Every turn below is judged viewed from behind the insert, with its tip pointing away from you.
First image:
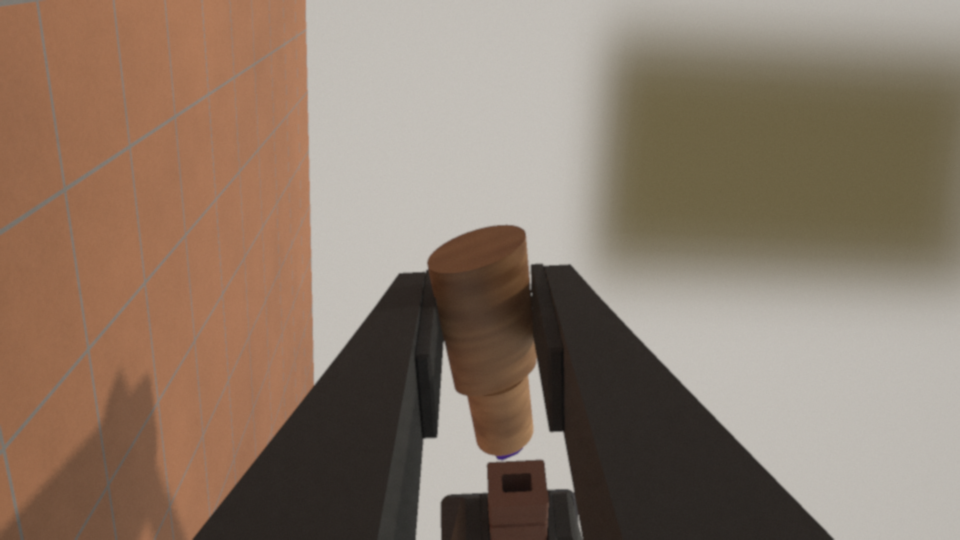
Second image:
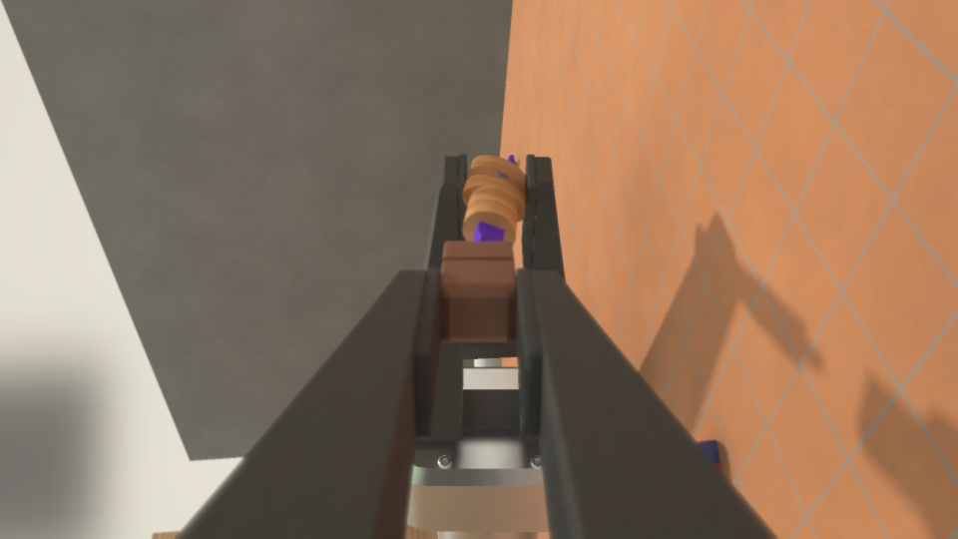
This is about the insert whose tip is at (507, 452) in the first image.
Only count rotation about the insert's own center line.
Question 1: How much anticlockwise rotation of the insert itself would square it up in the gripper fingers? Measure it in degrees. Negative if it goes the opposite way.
-21
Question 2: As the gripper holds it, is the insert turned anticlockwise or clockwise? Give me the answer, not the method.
anticlockwise
